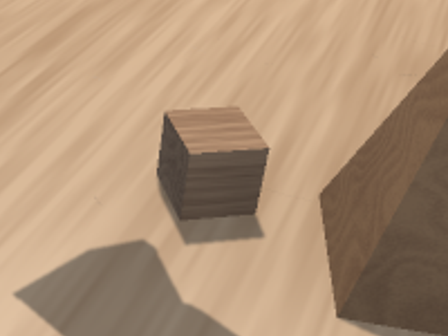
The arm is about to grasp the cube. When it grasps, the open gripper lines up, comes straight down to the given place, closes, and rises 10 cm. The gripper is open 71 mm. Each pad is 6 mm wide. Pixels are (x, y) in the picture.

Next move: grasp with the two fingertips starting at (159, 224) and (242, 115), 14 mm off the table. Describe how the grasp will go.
It's held firmly, and lifts cleanly.
